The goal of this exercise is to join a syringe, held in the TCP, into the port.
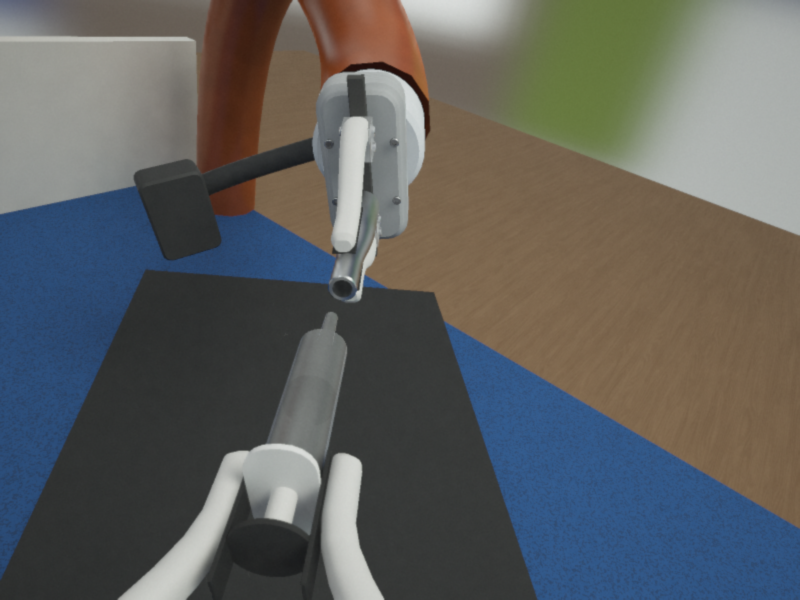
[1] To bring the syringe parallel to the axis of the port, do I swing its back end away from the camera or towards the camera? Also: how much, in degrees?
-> 0°

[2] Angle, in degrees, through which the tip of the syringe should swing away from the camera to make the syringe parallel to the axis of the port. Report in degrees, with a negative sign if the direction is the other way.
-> 0

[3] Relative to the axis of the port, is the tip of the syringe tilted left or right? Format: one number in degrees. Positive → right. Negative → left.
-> 0

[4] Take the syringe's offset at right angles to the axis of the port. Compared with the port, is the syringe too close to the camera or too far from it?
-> Too far
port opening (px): (342, 288)
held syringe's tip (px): (331, 317)
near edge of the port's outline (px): (344, 280)
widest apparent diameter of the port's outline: 21 px
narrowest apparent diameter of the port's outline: 17 px
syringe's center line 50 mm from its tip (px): (307, 409)
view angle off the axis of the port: 32°
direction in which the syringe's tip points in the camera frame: [0.04, -0.53, 0.85]
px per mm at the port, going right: 2.7

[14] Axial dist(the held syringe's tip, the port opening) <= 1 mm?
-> no
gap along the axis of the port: 5 mm
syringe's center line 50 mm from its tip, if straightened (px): (307, 409)
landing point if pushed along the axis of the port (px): (333, 309)
